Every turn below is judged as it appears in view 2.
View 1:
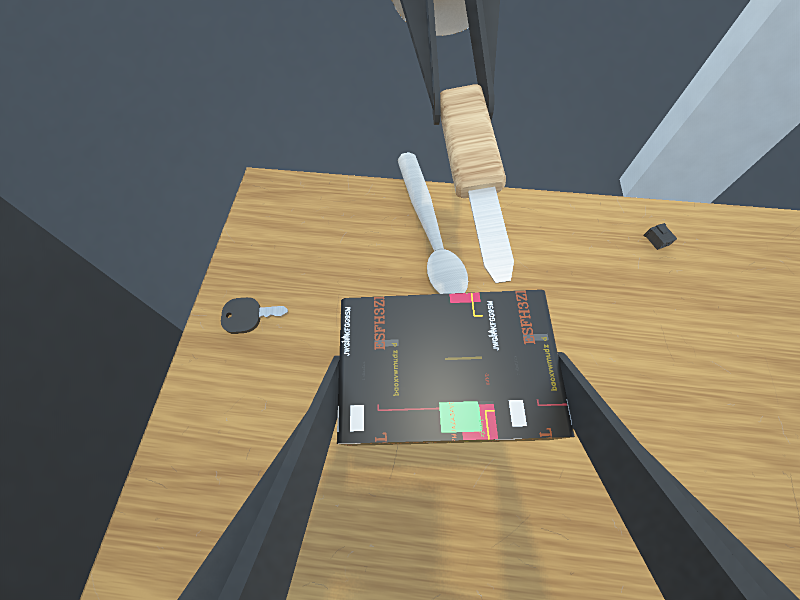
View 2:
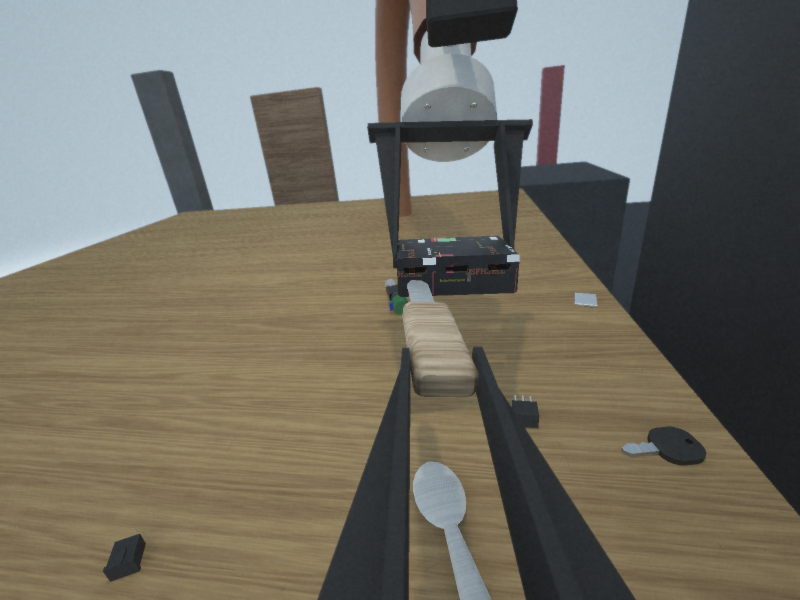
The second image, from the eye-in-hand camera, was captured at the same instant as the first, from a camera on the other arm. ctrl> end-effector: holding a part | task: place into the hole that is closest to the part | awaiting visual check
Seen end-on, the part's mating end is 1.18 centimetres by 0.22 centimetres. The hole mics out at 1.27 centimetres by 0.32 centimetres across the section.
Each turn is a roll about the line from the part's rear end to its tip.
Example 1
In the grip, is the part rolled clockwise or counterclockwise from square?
clockwise
